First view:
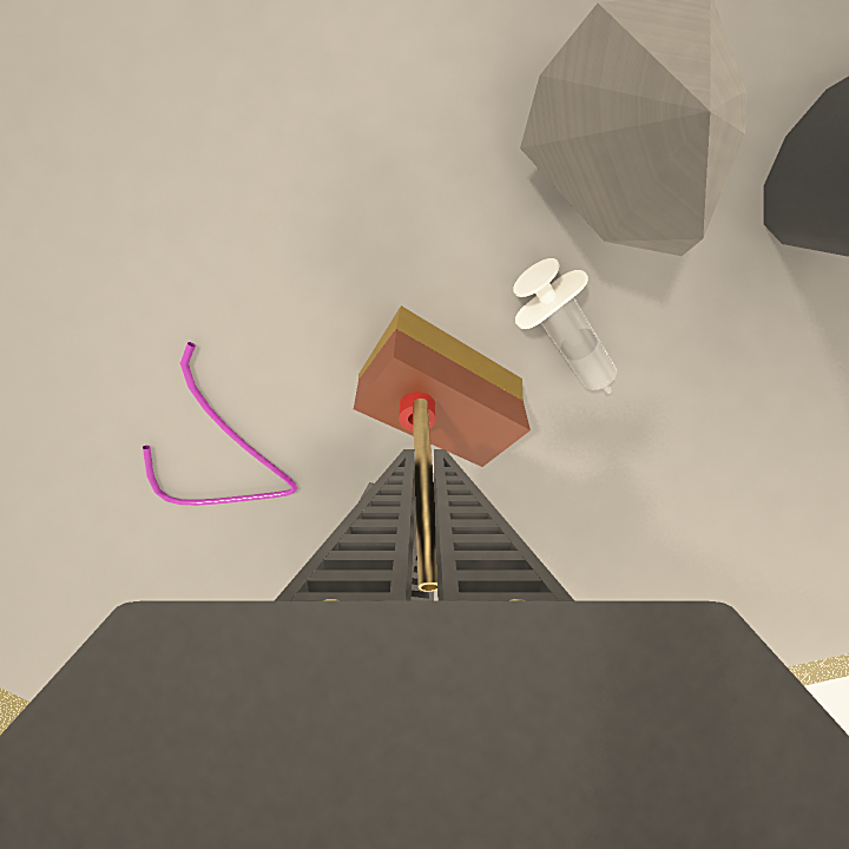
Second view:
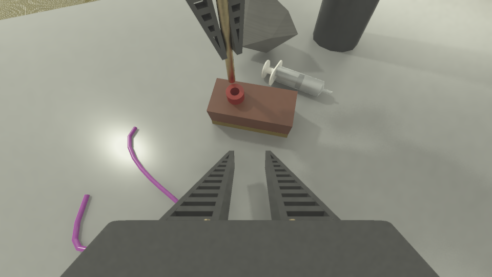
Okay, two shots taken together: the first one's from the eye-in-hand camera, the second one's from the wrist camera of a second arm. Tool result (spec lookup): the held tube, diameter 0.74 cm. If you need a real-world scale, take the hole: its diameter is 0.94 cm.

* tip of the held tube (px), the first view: (420, 404)
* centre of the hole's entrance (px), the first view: (417, 419)
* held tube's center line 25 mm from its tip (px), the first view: (422, 444)
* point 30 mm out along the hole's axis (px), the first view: (416, 467)
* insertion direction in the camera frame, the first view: [0.00, -0.73, 0.68]
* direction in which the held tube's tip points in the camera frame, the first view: [-0.04, -0.73, 0.69]
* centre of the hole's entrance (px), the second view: (234, 91)
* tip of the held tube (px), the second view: (231, 80)
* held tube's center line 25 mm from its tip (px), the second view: (229, 62)
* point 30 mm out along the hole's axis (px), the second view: (231, 71)
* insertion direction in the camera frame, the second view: [0.02, 0.31, 0.95]
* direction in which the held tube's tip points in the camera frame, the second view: [-0.01, 0.33, 0.95]
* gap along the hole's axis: 2 mm
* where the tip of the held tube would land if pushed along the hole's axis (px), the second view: (232, 81)
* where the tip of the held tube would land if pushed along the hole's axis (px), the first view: (420, 401)
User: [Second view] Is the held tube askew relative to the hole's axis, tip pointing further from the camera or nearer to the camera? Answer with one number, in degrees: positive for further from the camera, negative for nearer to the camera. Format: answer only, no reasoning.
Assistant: -1
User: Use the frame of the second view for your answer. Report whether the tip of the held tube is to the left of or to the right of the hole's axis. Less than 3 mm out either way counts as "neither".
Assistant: neither
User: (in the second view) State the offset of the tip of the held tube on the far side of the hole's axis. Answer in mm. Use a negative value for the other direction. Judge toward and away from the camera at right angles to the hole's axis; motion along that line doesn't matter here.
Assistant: 12
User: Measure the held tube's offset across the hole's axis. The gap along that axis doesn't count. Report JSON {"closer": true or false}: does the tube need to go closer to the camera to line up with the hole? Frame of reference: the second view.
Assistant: {"closer": true}
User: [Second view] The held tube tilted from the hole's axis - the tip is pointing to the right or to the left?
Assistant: left
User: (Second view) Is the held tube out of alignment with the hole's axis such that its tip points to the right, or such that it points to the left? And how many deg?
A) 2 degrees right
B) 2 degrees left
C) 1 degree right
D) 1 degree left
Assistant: B
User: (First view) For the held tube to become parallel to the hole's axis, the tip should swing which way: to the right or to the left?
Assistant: right
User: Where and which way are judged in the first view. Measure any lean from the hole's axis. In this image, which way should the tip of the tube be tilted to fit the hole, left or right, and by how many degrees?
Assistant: Right, 2 degrees
